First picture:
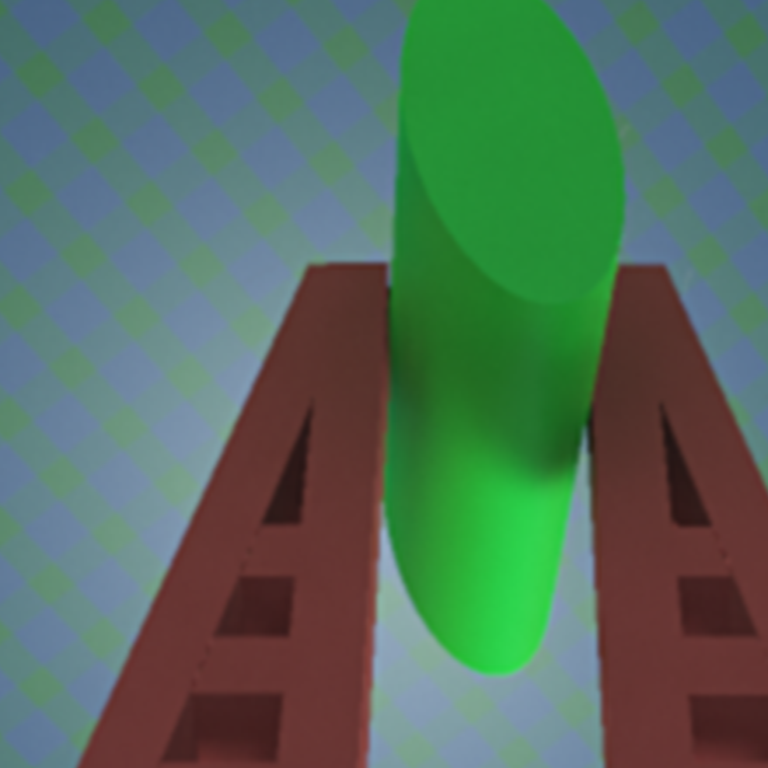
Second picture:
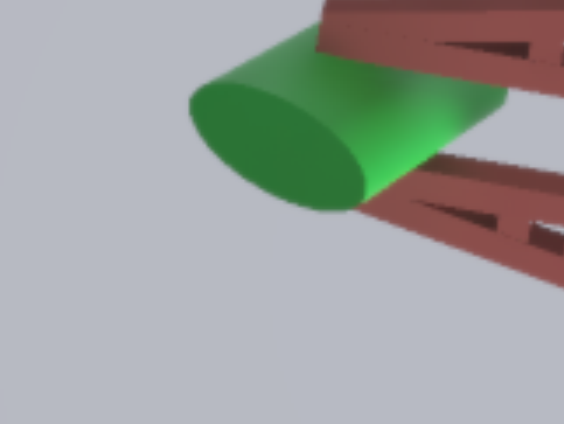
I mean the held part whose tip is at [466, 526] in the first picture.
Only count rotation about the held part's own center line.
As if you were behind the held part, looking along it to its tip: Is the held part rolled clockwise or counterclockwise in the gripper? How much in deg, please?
13° counterclockwise
